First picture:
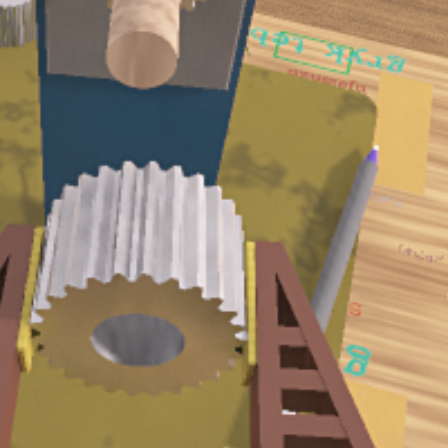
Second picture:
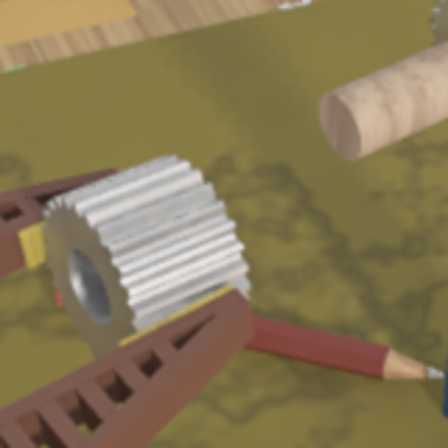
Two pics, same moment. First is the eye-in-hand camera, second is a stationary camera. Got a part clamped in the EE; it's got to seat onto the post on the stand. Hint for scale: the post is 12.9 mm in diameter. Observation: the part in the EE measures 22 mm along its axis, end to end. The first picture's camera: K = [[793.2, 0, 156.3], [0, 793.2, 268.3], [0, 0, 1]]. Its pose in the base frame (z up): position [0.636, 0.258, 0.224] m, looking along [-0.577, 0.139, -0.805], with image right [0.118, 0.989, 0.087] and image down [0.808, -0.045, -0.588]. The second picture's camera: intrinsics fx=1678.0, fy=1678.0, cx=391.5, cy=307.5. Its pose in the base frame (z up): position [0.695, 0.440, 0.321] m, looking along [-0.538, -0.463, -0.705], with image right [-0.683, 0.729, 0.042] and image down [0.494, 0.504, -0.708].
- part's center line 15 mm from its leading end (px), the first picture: (140, 305)
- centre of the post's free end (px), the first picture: (141, 60)
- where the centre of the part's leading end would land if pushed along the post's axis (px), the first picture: (153, 99)
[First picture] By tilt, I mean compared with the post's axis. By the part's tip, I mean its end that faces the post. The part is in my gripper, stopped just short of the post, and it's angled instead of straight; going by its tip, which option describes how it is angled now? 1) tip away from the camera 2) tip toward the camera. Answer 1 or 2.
1
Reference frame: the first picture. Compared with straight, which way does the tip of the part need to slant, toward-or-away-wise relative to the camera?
Toward the camera
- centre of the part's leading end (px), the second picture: (198, 243)
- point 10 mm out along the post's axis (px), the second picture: (294, 147)
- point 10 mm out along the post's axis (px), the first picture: (138, 98)
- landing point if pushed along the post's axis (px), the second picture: (348, 174)
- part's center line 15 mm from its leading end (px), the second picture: (123, 274)
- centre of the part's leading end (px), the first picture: (145, 232)
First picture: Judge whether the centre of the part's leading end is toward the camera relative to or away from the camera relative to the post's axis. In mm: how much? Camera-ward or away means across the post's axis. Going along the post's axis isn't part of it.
9 mm away
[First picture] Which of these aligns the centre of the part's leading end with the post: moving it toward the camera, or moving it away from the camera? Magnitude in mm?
9 mm toward
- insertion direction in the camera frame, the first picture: [0.04, -0.80, 0.59]
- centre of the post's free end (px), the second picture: (339, 127)
